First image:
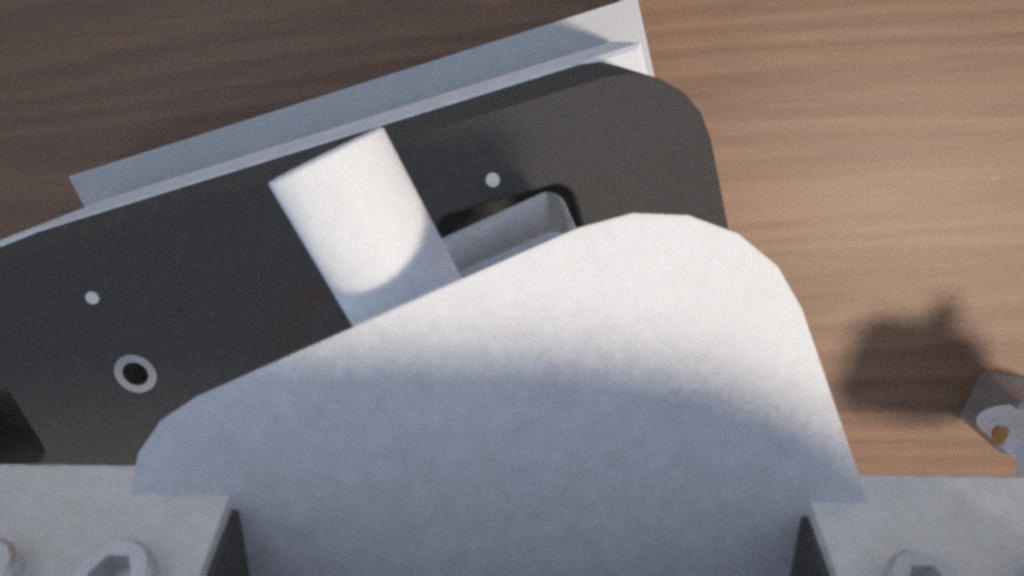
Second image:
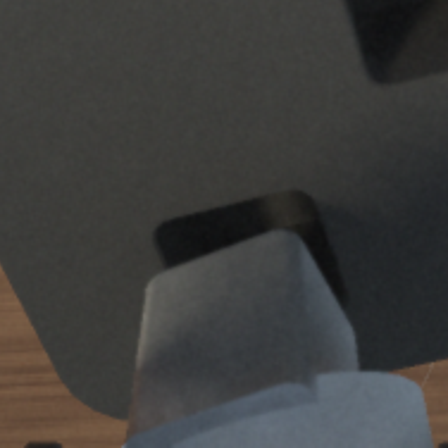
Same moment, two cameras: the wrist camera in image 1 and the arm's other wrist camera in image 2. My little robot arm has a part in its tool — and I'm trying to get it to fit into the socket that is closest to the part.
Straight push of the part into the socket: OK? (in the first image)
No. Turn the part 8° clockwise, as seen from its tail end. Then guide it straight in.
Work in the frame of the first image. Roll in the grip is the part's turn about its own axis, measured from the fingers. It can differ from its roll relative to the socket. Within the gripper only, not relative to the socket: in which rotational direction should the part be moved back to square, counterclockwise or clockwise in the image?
Clockwise
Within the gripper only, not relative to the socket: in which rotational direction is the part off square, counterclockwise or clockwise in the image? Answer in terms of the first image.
Counterclockwise
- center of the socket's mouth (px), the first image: [519, 266]
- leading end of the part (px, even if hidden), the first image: [520, 278]
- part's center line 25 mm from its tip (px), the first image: [519, 354]
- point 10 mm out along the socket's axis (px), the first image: [519, 289]
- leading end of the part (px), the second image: [251, 306]
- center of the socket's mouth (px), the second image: [252, 269]
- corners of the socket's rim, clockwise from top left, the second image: [149, 226], [308, 187], [351, 310], [200, 345]
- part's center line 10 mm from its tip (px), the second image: [252, 377]
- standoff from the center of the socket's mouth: 5.7 mm
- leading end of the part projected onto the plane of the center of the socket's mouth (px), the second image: [251, 270]
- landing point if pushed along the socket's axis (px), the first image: [520, 265]
